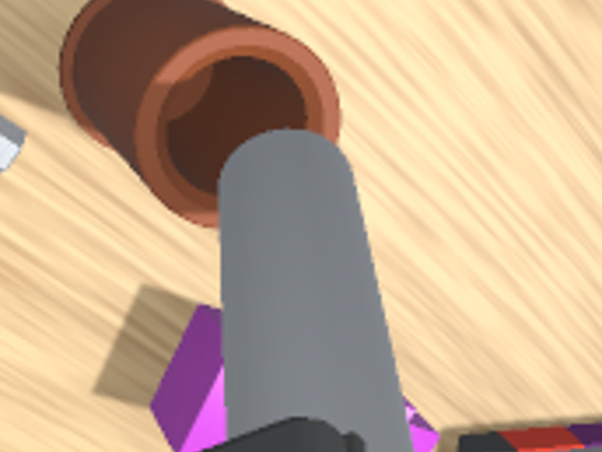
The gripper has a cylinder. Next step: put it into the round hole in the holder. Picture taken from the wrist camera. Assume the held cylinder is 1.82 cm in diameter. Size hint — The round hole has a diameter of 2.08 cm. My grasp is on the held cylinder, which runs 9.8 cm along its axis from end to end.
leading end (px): (286, 188)
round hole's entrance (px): (241, 130)
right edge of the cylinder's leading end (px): (354, 189)
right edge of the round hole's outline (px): (311, 121)
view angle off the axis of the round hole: 23.3°
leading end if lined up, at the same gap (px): (266, 149)
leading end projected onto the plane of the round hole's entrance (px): (261, 167)

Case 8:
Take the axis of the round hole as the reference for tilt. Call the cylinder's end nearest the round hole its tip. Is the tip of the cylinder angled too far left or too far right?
Too far right

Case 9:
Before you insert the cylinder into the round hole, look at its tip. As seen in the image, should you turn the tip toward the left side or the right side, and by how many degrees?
The left side, 16.7 degrees

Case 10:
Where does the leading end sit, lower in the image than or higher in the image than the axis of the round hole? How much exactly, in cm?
lower, 0.6 cm

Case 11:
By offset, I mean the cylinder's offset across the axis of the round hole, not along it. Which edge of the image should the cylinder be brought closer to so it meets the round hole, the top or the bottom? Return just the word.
top

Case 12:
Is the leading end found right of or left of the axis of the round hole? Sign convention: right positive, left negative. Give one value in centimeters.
+0.3

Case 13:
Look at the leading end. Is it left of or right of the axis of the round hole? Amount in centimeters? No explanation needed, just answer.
right, 0.3 cm

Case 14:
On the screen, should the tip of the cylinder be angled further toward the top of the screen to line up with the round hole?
No

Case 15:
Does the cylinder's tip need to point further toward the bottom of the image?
Yes
